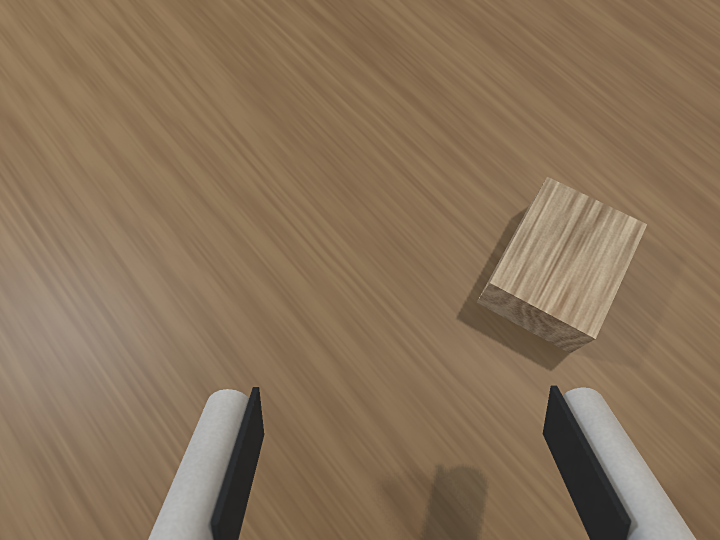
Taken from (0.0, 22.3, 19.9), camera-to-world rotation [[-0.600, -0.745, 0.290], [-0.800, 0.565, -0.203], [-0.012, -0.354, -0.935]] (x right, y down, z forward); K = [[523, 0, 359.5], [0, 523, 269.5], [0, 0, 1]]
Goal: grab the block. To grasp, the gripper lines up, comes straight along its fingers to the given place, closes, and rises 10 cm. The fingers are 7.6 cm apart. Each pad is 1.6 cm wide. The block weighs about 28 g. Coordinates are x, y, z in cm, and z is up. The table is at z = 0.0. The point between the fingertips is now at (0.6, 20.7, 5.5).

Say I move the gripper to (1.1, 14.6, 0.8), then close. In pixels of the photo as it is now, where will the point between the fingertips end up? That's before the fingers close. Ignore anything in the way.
(512, 313)

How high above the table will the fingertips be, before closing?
0.8 cm

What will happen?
It slips out as the fingers close.

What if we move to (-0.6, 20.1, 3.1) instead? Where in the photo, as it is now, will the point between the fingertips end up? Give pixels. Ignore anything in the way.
(437, 437)

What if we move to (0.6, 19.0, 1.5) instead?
(433, 392)

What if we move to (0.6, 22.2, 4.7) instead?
(359, 446)
